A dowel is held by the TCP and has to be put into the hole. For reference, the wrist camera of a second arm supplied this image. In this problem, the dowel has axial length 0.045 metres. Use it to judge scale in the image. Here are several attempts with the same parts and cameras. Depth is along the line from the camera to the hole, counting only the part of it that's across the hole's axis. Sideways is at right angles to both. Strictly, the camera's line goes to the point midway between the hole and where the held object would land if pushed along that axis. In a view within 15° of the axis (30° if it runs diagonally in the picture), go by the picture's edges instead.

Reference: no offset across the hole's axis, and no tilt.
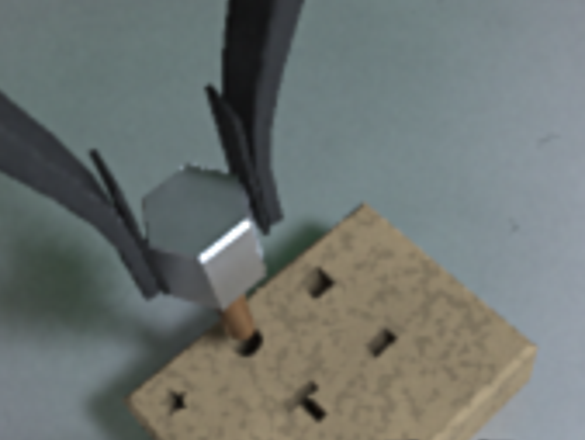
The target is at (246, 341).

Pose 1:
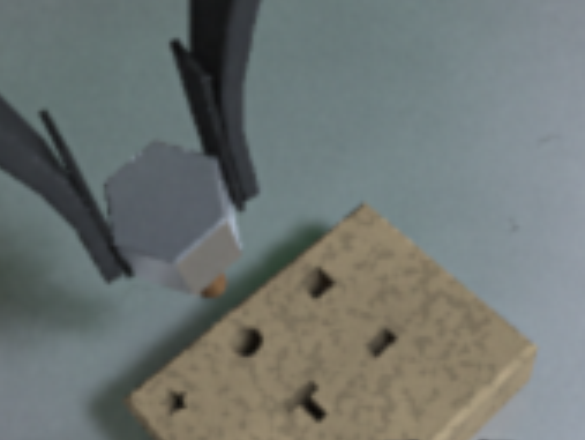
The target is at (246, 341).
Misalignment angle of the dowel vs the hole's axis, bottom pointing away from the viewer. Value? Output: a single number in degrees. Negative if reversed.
13
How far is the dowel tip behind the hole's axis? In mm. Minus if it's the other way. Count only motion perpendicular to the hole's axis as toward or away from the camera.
3
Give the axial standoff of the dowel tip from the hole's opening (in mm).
24 mm

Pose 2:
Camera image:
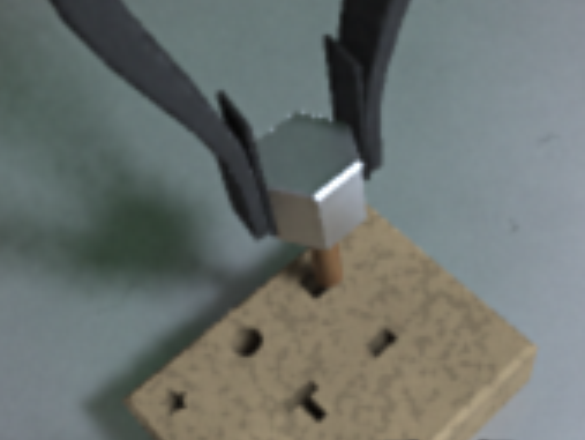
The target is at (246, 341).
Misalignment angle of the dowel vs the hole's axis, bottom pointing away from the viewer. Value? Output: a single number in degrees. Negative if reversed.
0
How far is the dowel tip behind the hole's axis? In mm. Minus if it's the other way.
9
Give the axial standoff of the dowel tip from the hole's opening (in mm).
3 mm

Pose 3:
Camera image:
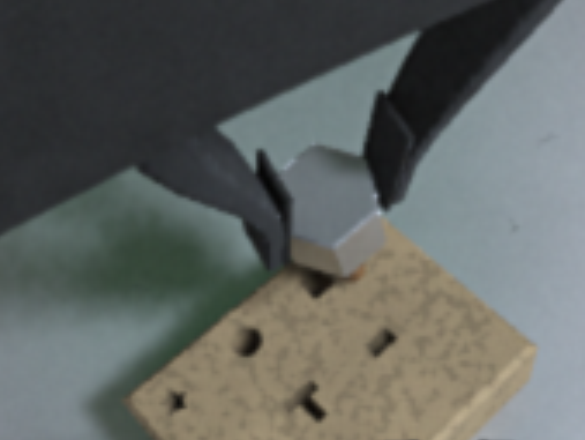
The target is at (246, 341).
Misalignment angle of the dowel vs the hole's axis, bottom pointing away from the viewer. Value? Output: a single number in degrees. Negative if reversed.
12
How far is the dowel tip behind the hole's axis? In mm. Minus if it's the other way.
10
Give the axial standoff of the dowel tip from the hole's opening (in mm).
3 mm

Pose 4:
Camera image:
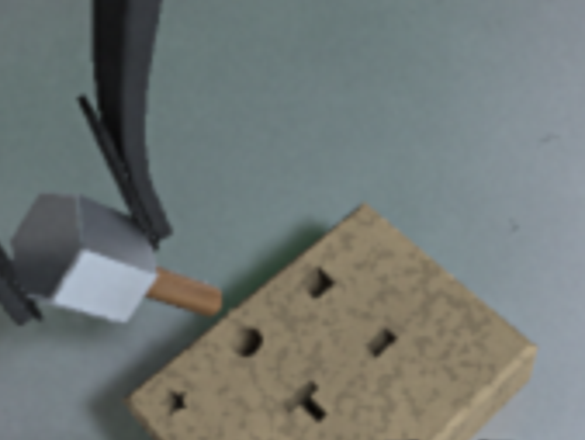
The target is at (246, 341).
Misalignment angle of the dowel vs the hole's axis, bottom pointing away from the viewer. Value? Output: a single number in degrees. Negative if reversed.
1
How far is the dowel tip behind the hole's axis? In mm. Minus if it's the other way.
2
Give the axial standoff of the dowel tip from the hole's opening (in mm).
18 mm

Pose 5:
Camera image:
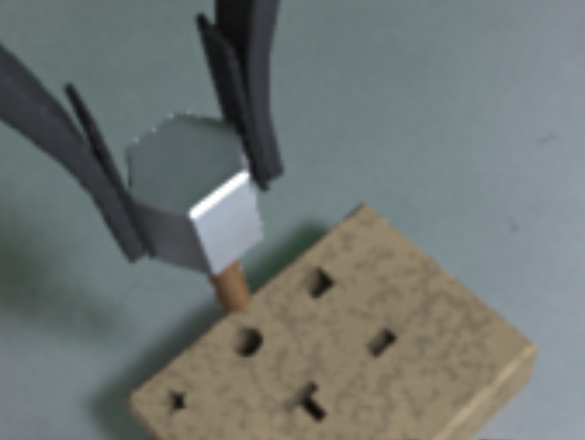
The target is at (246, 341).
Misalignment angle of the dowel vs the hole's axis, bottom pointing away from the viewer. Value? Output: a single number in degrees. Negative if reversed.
0
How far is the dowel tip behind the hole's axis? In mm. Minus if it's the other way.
-4
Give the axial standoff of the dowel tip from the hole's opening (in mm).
26 mm

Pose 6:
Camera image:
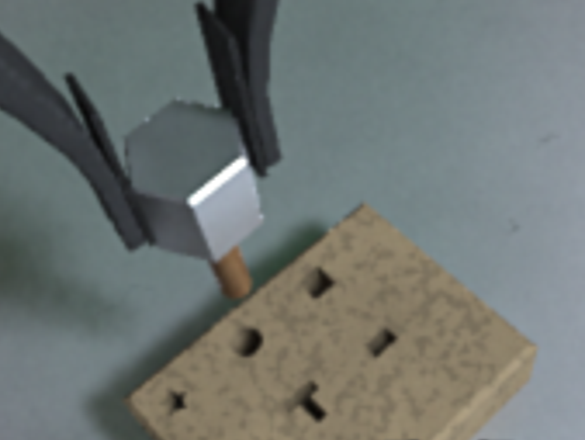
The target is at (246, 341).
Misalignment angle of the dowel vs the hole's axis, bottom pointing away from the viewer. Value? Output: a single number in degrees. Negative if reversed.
2
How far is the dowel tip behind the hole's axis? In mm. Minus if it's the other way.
-1
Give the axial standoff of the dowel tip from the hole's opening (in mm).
27 mm
